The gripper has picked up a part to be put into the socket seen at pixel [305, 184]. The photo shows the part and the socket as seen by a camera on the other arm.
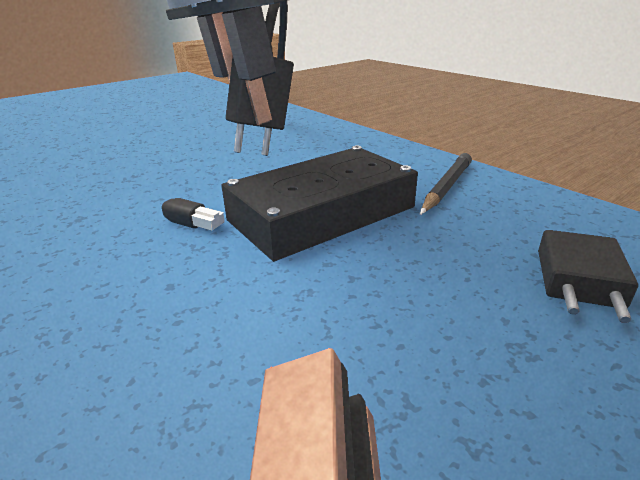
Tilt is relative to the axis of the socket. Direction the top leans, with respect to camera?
Away from the camera.
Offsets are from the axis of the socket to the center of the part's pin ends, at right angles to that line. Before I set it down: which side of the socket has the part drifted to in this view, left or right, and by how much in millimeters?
Left, 31 millimeters
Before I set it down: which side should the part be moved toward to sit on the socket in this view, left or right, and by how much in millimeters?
Right, 31 millimeters
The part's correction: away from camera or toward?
Toward the camera.
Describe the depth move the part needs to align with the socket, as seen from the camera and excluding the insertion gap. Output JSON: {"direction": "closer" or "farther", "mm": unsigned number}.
{"direction": "closer", "mm": 23}
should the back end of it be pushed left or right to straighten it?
left
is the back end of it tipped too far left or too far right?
right
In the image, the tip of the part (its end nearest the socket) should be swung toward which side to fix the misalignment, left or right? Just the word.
right
